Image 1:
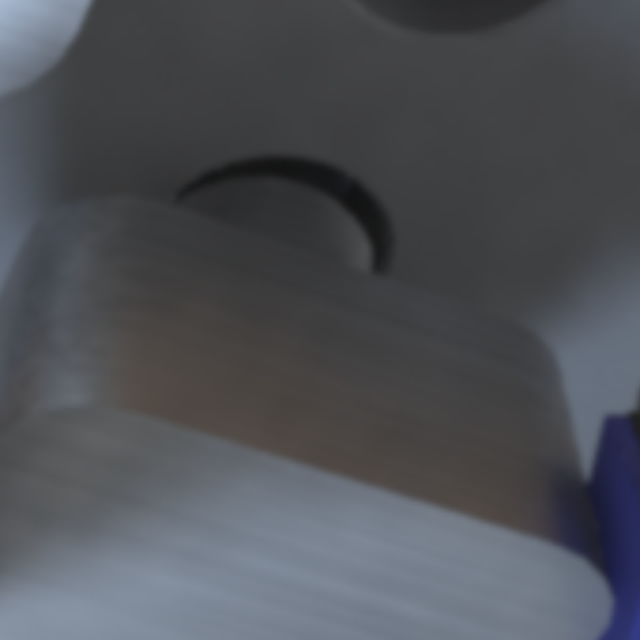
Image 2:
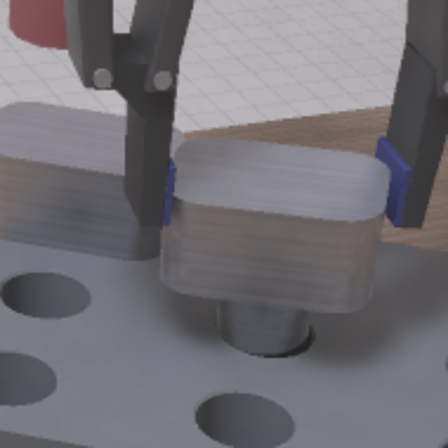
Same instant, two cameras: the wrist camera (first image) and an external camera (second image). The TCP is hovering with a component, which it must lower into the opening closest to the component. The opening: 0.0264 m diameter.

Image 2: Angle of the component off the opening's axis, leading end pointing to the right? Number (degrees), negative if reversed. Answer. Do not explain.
3

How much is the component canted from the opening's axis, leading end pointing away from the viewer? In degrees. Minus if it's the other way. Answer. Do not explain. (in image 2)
1

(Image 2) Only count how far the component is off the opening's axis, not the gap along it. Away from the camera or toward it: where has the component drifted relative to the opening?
Toward it

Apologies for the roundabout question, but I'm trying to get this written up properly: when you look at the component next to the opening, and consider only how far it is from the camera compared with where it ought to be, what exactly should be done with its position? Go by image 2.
Move it farther from the camera
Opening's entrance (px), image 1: [271, 251]
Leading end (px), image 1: [256, 261]
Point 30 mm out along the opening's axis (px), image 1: [289, 448]
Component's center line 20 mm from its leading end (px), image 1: [256, 387]
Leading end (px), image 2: [261, 330]
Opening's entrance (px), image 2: [266, 331]
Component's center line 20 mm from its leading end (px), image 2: [268, 268]
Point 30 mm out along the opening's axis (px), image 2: [282, 236]
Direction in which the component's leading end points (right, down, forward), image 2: [-0.01, 0.76, 0.65]
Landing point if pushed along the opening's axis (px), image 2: [261, 332]
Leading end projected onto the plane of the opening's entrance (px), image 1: [256, 256]
